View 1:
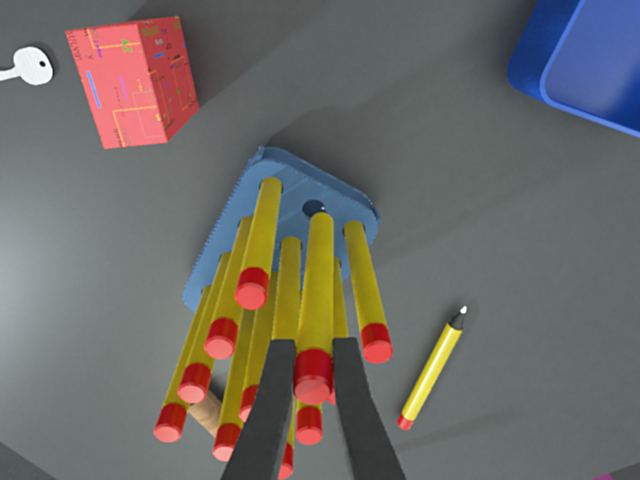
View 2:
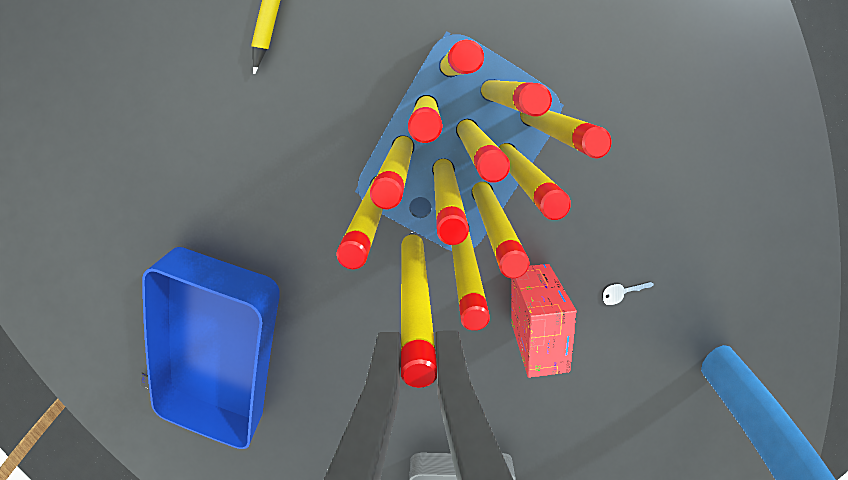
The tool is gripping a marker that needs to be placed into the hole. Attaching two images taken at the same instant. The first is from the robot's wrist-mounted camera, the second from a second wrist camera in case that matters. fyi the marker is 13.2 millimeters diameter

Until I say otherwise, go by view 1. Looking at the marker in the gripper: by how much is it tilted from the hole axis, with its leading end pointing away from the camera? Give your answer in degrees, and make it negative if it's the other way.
0

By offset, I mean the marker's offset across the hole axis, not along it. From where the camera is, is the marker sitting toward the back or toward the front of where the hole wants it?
front

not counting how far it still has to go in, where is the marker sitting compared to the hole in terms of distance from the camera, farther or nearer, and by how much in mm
nearer, 10.4 mm

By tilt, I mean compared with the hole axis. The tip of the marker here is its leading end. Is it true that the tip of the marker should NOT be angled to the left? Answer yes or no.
no
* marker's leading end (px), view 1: [322, 208]
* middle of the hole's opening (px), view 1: [313, 210]
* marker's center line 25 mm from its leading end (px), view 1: [321, 227]
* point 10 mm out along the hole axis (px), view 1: [313, 216]
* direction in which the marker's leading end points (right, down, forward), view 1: [0.03, -0.48, 0.88]
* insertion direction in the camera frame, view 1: [-0.03, -0.48, 0.88]
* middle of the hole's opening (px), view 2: [420, 207]
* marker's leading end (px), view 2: [411, 232]
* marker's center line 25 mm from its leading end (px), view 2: [412, 247]
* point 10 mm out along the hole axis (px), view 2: [420, 212]
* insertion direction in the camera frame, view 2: [0.01, -0.37, 0.93]
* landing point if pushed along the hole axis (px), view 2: [413, 222]
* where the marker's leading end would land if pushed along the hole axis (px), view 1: [321, 194]

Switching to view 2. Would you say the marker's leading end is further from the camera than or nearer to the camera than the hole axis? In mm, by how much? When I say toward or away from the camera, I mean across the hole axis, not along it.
11.1 mm further

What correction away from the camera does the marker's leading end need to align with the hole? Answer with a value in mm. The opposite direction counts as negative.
-11.1

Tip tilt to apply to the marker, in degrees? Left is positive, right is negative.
-3°

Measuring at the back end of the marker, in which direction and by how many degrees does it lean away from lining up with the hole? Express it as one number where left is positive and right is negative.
-3°
